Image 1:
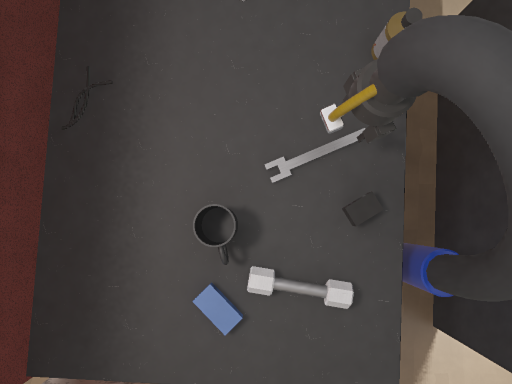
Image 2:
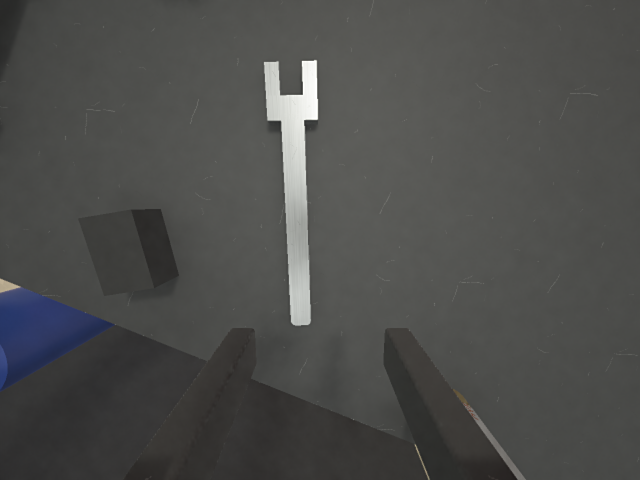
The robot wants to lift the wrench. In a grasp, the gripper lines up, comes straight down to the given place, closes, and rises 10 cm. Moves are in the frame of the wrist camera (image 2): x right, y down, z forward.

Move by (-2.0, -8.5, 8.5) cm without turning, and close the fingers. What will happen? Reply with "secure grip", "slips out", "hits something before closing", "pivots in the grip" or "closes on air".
secure grip
